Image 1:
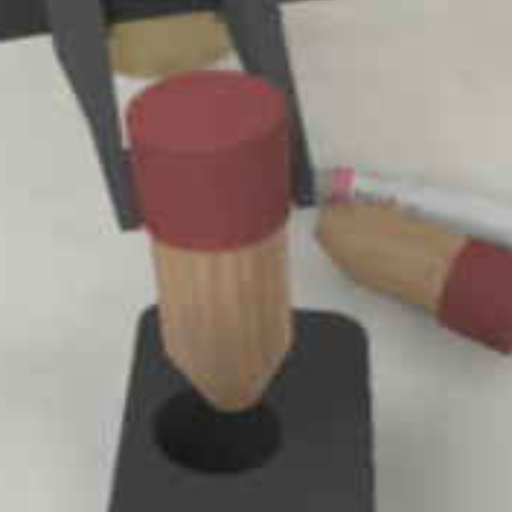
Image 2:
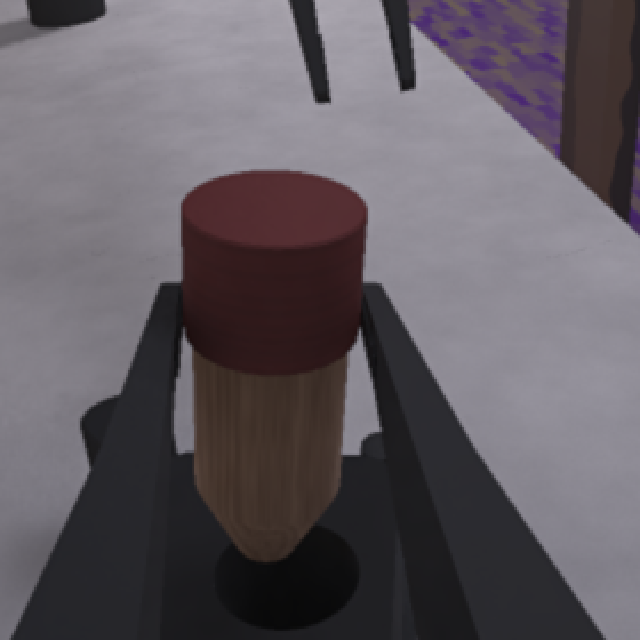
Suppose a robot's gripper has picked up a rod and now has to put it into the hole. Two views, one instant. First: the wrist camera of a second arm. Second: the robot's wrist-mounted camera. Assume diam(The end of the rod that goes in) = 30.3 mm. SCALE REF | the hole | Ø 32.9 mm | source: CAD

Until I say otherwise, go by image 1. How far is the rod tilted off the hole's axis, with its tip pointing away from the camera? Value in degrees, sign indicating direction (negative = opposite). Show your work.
If it were straight, the rod would be seen about 49° from end-on
It's seen about 48° from end-on
Its upper end leans 49 - 48 = 1° closer to the camera, so its tip points farther from the camera
=> 1
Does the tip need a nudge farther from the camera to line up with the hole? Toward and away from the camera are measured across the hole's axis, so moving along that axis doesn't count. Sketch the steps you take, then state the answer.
Image 1: tip at (233, 393), hole at (217, 428)
Image 2: tip at (265, 540), hole at (286, 572)
Let g be the gap along the axis, d the offset away from image 1's camera, and s the offset to the right in image 1
s ≈ 3.4 mm
In image 1 it looks 9.0 mm out along the axis: 0.73 g + 0.68 d = 9.0
In image 2 it looks 7.2 mm out along the axis: 0.7 g - 0.7 d + 0.15 s = 7.2
Solving: g = 11.0 mm, d = 1.4 mm
=> no
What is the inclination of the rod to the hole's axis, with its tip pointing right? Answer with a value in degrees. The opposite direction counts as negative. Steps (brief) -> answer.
Tip at (233, 393)
50 mm back along its center line: (217, 225)
If it were straight, that would be at (243, 222)
The difference has a component of 25.8 px left
At about 4.57 px/mm, that's 25.8 / 4.57 = 5.6 mm
Its upper end leans asin(5.6 / 50) = 6° that way, so its tip points right
=> 6
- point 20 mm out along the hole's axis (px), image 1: (220, 367)
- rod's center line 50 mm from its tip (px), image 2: (270, 347)
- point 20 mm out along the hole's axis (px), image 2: (278, 505)
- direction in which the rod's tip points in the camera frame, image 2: [0.00, 0.87, 0.50]
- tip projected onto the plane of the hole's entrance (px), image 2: (270, 576)
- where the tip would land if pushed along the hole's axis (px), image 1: (230, 425)
